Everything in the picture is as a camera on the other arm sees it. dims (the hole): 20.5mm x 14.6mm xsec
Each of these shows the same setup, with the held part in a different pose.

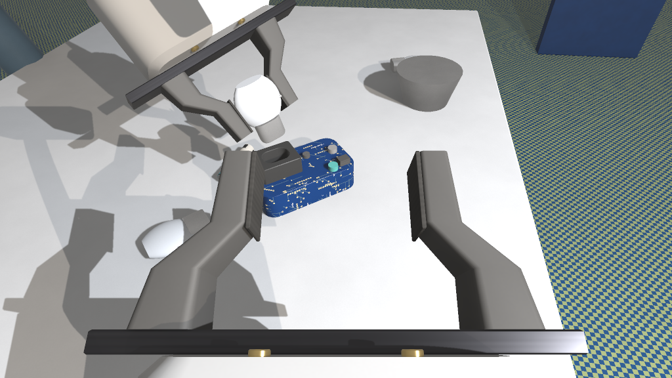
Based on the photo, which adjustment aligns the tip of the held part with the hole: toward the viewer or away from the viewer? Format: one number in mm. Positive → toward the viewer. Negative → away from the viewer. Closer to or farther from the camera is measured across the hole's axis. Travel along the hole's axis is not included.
-2
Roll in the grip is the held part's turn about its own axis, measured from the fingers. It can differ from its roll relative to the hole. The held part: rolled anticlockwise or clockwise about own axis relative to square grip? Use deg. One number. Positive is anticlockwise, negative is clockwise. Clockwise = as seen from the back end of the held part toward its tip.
-12
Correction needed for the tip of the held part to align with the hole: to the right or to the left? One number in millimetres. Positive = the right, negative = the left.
-1
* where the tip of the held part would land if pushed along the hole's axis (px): [276, 156]
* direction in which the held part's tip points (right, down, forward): [0.22, 0.65, 0.73]

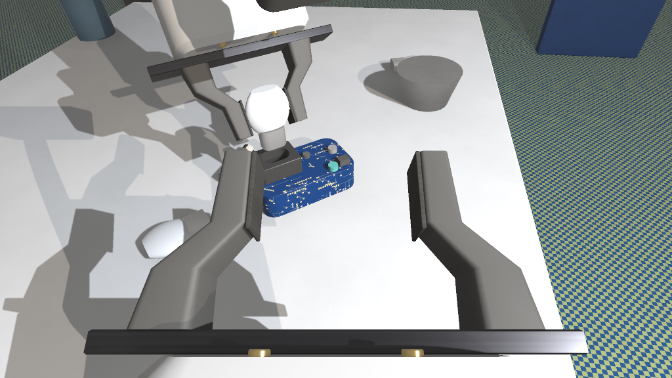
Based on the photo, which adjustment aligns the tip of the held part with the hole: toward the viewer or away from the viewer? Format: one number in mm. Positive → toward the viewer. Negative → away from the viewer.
0
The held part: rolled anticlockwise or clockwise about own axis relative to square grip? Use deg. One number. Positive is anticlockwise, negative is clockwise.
0
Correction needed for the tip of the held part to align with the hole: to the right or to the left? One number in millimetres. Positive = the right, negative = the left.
0
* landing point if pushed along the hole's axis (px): [275, 155]
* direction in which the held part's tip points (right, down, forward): [0.03, 0.73, 0.68]

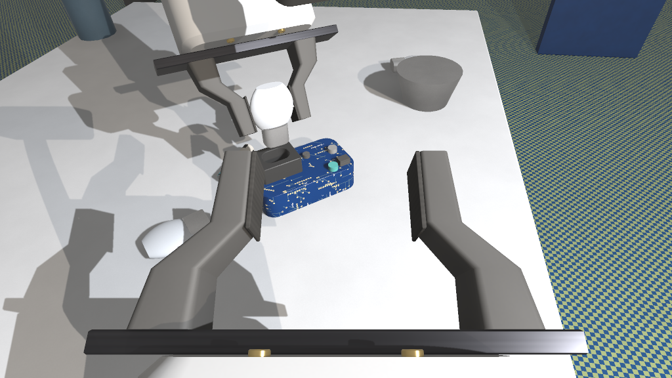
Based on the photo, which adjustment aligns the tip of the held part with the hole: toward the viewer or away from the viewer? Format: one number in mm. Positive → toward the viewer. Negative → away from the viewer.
2
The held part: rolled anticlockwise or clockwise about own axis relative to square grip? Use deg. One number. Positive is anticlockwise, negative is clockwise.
0
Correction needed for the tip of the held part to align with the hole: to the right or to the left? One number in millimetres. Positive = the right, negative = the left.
-2
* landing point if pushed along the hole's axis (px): [278, 153]
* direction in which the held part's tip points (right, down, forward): [0.00, 0.74, 0.67]

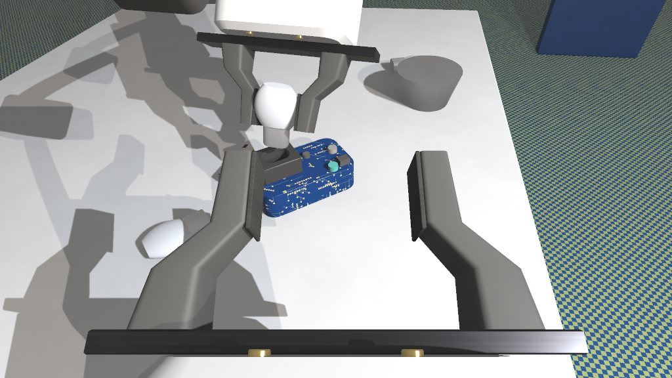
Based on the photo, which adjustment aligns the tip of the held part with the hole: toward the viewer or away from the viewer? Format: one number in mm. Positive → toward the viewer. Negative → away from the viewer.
-1
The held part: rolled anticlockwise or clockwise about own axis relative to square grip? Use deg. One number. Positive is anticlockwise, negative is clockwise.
11
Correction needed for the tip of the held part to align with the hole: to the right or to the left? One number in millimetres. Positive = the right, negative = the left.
-2
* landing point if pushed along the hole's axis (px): [278, 155]
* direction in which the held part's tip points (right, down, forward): [-0.12, 0.77, 0.62]

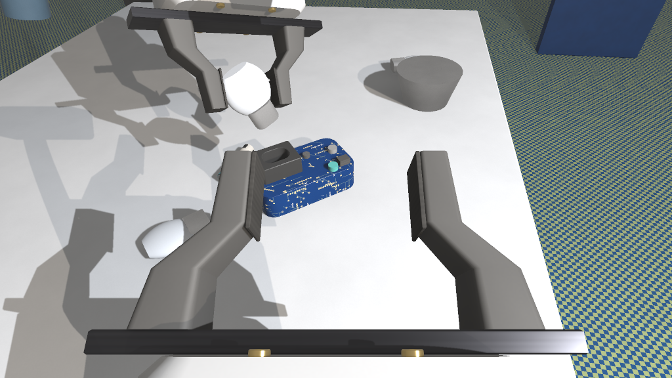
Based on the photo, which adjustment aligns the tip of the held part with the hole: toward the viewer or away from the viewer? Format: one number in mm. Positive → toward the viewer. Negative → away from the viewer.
6
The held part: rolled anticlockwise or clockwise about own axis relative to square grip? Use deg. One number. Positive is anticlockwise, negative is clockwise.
-1
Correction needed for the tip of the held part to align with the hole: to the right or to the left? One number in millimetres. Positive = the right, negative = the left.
2
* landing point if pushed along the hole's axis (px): [272, 151]
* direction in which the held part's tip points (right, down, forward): [0.32, 0.56, 0.76]

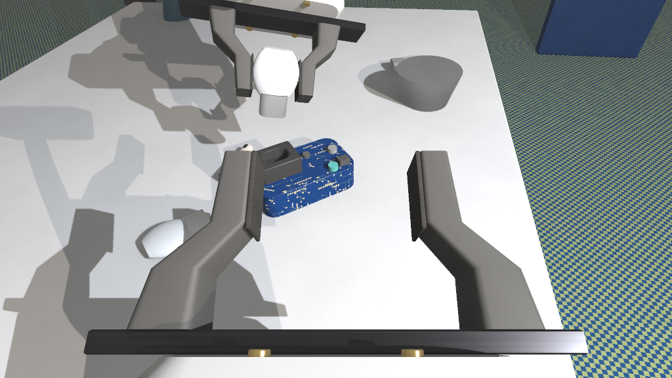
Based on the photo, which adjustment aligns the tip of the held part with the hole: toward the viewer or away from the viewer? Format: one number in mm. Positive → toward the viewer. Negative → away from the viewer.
5
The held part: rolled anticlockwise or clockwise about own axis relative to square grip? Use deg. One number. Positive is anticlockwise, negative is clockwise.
0
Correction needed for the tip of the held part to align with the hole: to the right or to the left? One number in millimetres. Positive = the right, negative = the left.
-2
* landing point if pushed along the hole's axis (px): [278, 150]
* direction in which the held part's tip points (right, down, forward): [-0.17, 0.87, 0.46]

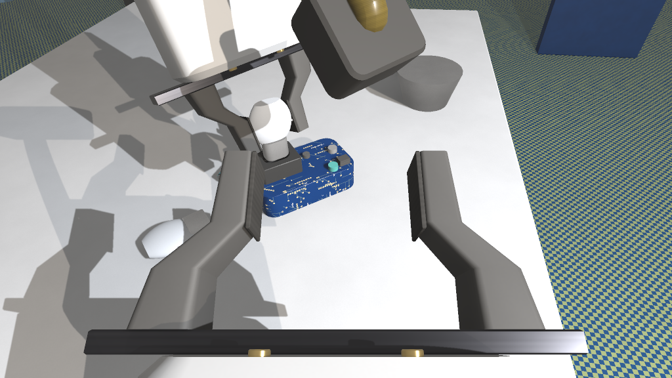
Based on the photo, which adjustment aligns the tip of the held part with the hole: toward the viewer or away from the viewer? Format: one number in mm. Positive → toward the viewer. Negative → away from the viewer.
0
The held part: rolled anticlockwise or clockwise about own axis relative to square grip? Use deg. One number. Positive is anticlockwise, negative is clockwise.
-10
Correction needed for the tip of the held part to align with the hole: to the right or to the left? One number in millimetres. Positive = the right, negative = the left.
-1
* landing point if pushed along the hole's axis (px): [276, 154]
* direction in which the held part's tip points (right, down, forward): [0.04, 0.73, 0.68]

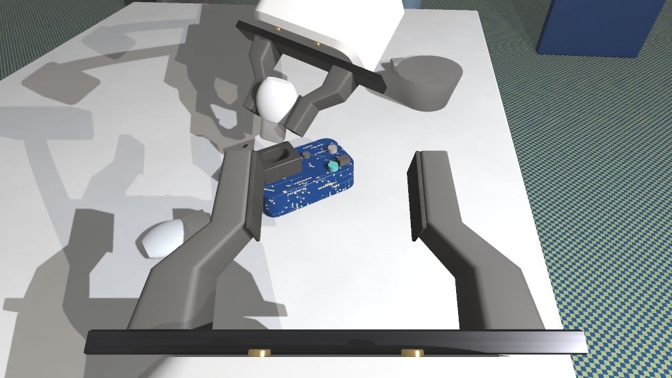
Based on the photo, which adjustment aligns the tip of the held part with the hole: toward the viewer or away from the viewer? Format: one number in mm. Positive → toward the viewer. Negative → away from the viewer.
10
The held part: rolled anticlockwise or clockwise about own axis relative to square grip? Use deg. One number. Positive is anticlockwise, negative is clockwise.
18
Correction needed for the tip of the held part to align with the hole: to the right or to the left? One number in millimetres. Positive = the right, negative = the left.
0
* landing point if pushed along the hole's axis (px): [273, 147]
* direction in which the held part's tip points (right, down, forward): [-0.20, 0.82, 0.54]
